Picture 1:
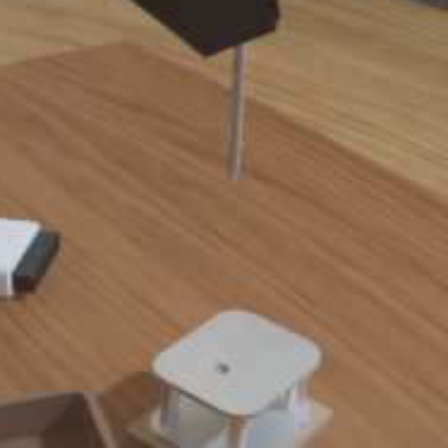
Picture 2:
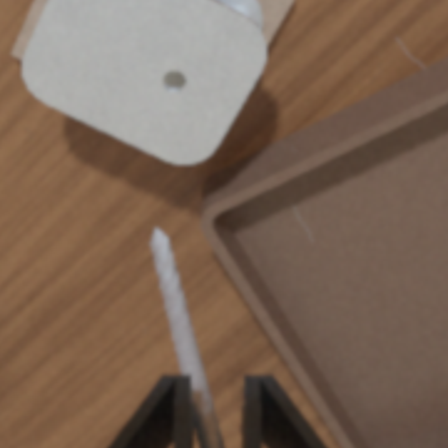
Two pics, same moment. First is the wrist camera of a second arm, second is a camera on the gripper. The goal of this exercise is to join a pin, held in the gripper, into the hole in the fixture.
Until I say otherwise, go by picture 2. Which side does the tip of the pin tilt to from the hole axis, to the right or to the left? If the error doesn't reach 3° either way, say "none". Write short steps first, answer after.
Tip at [156, 229]
30 mm back along its center line: [189, 360]
If it were straight, that would be at [141, 362]
The difference has a component of 47.8 px to the right
At about 8.82 px/mm, that's 47.8 / 8.82 = 5.4 mm
Its rear end leans asin(5.4 / 30) = 10° that way, so its tip points to the left
=> Left
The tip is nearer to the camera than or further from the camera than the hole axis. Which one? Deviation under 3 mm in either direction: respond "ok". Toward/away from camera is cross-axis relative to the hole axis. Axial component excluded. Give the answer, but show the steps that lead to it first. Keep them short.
Picture 2: tip at [156, 229], hole at [174, 81]
Picture 1: tip at [231, 184], hole at [221, 368]
Let g be the gap along the axis, d the offset away from picture 2's camera, and s the offset to the right in picture 2
s ≈ -0.3 mm
In picture 2 it looks 20.6 mm out along the axis: 0.36 g + 0.93 d = 20.6
In picture 1 it looks 41.5 mm out along the axis: 0.8 g + 0.12 d - 0.59 s = 41.5
Solving: g = 51.3 mm, d = 2.3 mm
=> ok
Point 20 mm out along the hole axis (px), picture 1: [228, 303]
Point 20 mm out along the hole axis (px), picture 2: [169, 125]
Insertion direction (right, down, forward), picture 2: [0.00, -0.51, 0.86]
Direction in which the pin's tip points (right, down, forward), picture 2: [-0.18, -0.50, 0.84]
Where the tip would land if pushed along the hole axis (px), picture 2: [171, 91]
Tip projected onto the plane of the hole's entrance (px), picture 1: [214, 366]
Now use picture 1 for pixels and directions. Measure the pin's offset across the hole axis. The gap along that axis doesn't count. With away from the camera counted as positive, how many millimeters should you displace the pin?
-0.7 mm
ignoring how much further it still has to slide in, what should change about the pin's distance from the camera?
make it closer
